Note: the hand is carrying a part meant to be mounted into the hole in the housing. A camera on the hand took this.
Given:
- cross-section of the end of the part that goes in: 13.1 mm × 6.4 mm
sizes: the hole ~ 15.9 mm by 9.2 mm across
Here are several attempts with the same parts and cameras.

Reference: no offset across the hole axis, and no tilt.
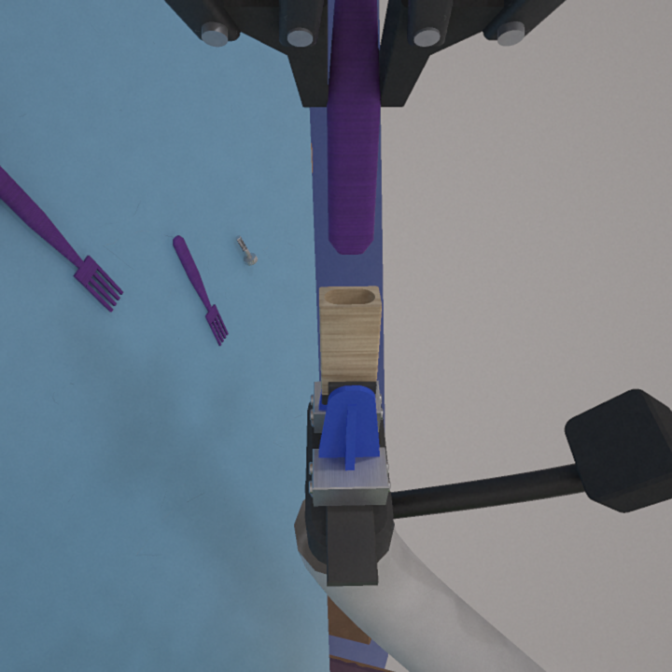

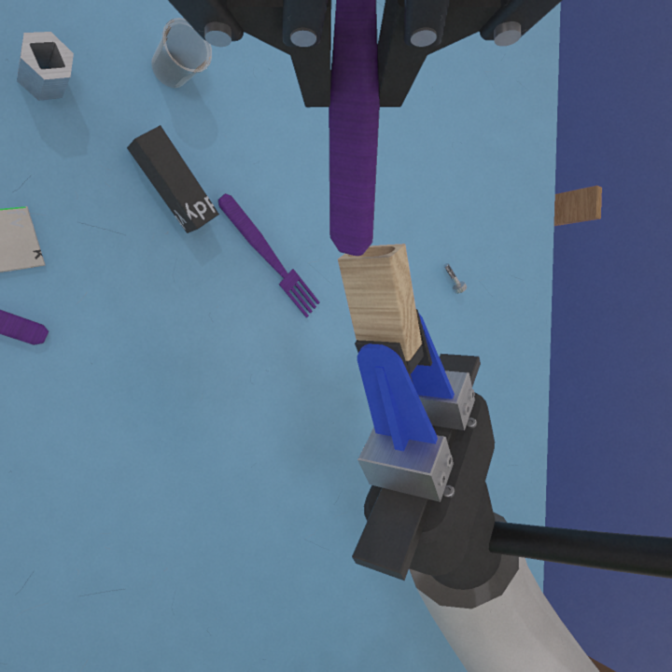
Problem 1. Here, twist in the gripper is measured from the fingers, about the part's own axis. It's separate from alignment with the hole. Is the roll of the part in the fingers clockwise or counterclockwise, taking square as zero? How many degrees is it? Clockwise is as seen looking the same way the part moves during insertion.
29° clockwise
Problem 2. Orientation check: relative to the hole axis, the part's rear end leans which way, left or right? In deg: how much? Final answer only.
12° right
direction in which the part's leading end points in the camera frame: [0.00, 0.80, 0.59]

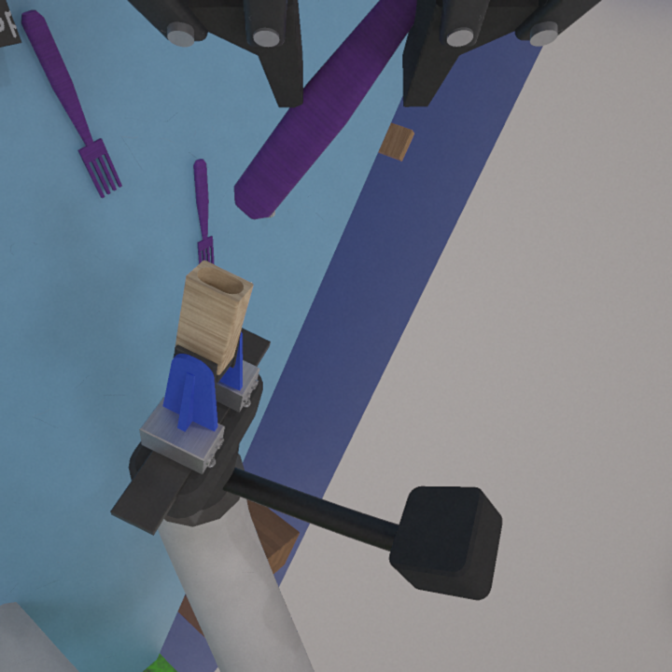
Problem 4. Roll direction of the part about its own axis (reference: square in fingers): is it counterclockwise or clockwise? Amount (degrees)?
21° clockwise
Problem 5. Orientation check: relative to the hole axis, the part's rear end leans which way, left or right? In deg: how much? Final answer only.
19° right
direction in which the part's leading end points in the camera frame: [-0.62, 0.50, 0.60]

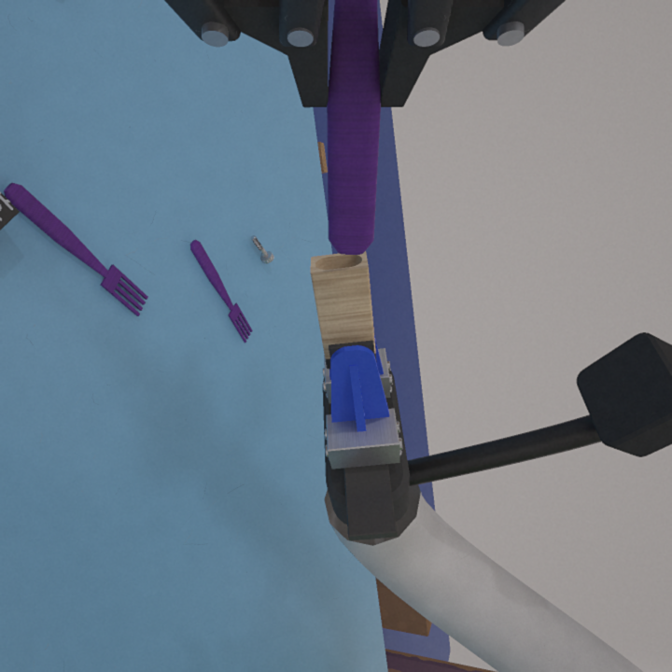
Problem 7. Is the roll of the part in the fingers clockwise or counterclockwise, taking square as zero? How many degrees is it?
3° clockwise
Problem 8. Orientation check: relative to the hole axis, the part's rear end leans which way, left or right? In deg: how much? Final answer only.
7° right
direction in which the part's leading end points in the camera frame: [0.00, 0.80, 0.59]

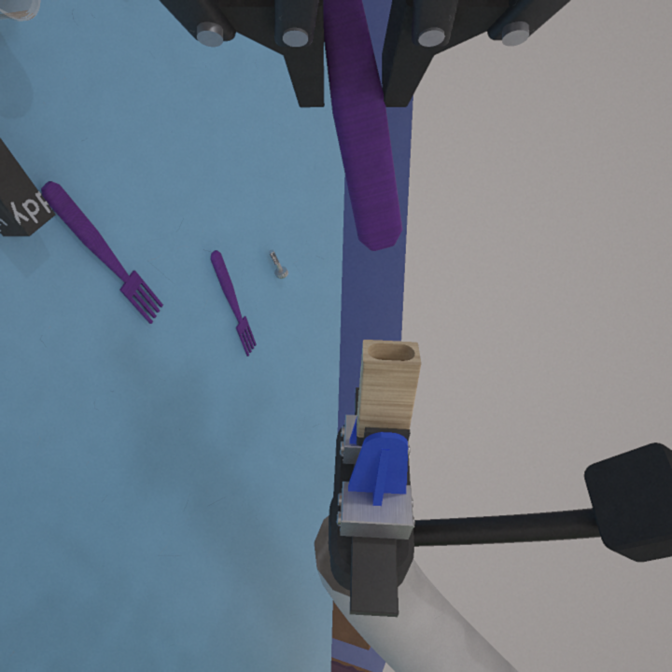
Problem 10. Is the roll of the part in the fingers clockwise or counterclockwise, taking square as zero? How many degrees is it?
7° counterclockwise
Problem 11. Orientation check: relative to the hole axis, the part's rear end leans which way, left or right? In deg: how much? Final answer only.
13° left
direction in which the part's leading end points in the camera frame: [0.21, 0.76, 0.62]

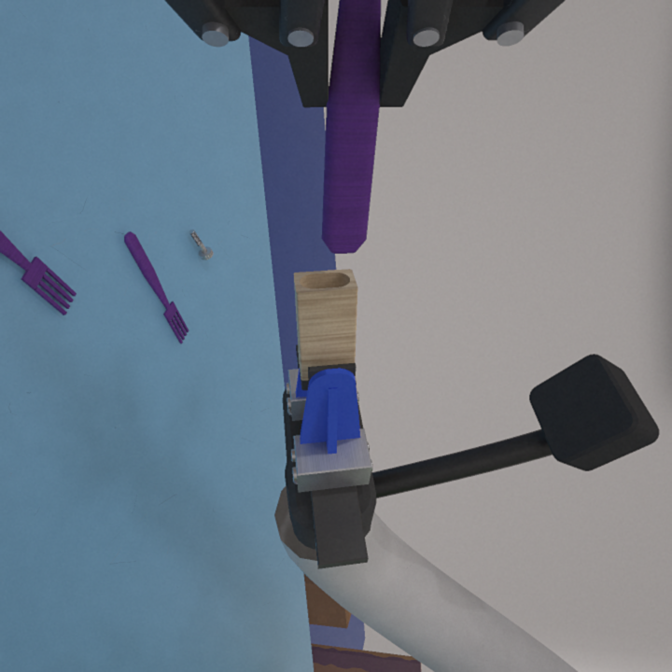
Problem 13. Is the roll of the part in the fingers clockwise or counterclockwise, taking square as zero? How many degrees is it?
8° counterclockwise
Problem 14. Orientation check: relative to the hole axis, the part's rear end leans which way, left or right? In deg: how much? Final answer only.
3° right
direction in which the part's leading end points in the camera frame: [-0.05, 0.79, 0.61]

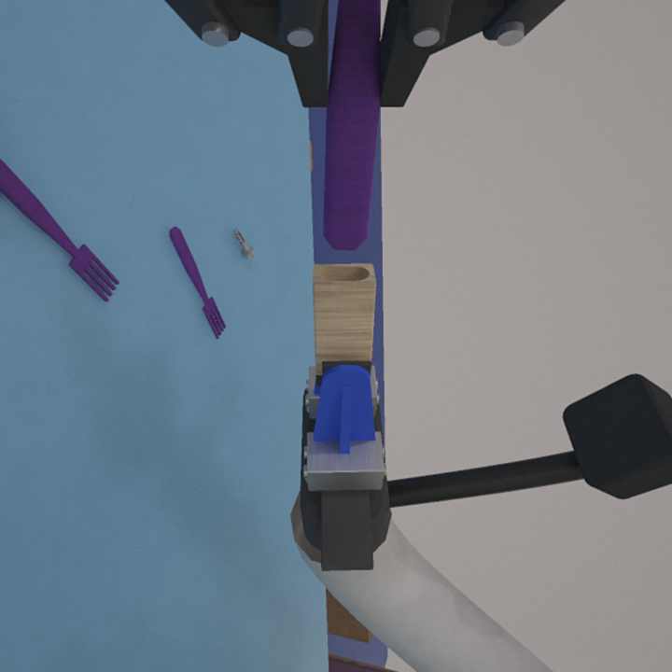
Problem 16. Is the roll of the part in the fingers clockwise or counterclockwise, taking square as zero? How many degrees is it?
0°
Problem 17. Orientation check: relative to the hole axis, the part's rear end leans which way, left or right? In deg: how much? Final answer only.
2° right
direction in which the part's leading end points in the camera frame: [-0.04, 0.75, 0.66]

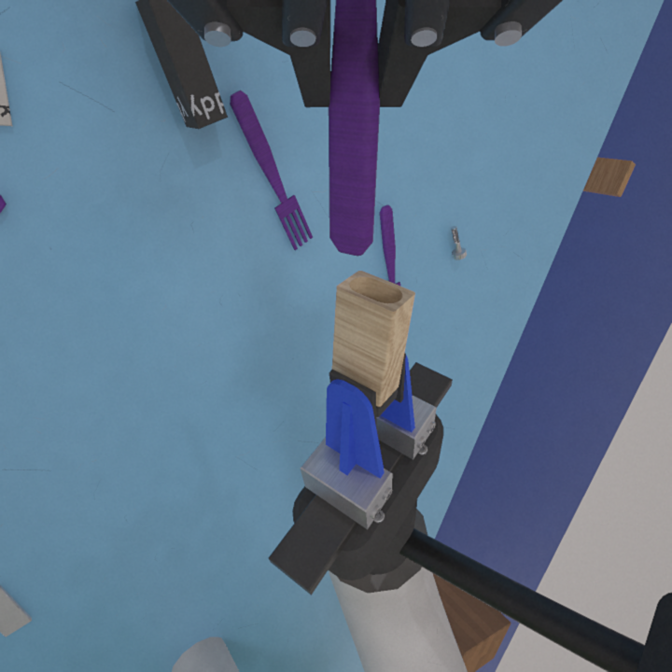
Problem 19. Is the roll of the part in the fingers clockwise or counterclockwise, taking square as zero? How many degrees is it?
26° clockwise
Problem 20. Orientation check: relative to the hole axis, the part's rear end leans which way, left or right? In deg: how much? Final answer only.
3° left
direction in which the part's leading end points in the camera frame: [0.00, 0.80, 0.59]
